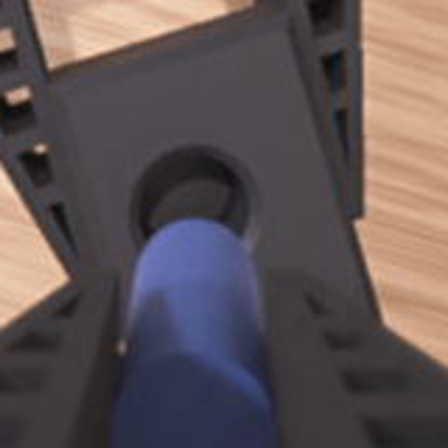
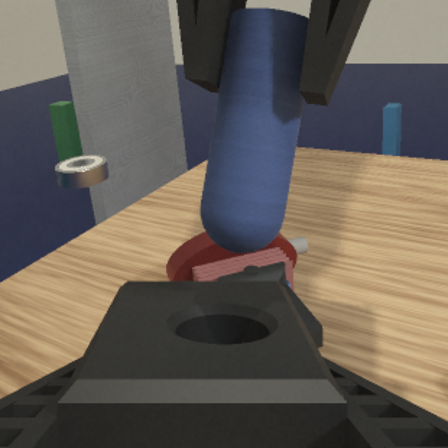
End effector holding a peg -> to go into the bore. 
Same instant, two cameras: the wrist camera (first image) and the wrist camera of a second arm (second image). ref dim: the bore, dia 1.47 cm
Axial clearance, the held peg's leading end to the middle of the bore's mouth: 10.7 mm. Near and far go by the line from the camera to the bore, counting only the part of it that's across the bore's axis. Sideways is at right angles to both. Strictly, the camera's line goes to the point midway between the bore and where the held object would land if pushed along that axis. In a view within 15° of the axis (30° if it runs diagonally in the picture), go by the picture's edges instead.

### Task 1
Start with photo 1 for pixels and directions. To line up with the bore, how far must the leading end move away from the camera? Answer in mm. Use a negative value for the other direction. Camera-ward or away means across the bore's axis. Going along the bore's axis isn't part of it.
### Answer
-1.7
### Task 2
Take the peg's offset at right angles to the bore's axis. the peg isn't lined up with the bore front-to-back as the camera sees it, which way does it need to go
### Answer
forward, toward the camera
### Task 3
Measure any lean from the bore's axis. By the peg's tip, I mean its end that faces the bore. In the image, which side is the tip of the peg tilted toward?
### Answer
Right
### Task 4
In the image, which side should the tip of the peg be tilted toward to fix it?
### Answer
Left
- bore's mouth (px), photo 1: (195, 213)
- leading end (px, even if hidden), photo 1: (196, 260)
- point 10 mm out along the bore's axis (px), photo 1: (207, 235)
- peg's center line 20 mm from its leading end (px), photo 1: (194, 338)
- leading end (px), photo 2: (235, 251)
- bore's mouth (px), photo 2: (222, 321)
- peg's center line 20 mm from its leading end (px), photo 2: (255, 128)
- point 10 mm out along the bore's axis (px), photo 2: (222, 258)
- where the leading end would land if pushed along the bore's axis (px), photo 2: (235, 317)
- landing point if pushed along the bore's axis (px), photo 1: (184, 234)
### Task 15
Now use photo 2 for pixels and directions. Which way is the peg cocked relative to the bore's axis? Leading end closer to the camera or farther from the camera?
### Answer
closer
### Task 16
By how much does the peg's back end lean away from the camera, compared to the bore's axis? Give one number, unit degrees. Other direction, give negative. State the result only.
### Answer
2
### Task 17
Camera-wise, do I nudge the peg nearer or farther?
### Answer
nearer
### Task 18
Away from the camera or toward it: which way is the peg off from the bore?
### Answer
away
